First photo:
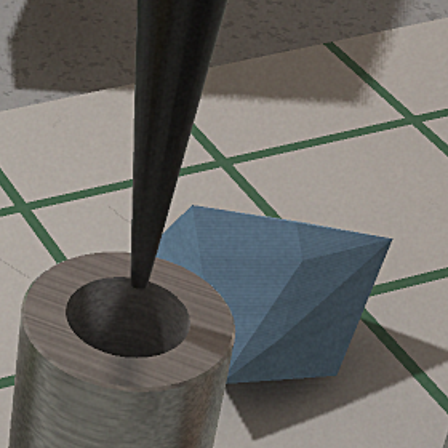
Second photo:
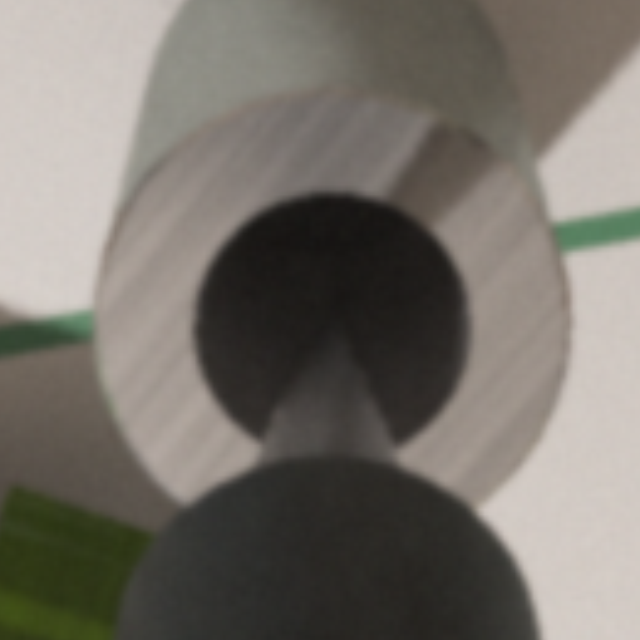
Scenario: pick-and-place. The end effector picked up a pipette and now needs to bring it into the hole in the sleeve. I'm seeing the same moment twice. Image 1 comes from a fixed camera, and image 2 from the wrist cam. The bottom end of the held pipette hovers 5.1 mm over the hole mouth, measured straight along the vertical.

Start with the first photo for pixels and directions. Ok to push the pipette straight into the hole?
Yes. It's lined up and straight, so push it straight in.
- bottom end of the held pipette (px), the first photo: x=139, y=283
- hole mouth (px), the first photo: x=127, y=316
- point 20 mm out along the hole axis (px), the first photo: x=145, y=192
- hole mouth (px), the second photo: x=332, y=329
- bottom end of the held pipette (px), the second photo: x=327, y=336
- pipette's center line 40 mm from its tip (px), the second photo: x=328, y=575
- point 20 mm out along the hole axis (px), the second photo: x=333, y=432
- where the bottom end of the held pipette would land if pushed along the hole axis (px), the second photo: x=327, y=312
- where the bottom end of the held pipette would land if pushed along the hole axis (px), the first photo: x=134, y=313
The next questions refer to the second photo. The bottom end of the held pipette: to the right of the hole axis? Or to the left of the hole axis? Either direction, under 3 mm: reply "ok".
ok
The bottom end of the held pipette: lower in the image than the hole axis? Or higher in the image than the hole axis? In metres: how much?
higher, 0.0010 m
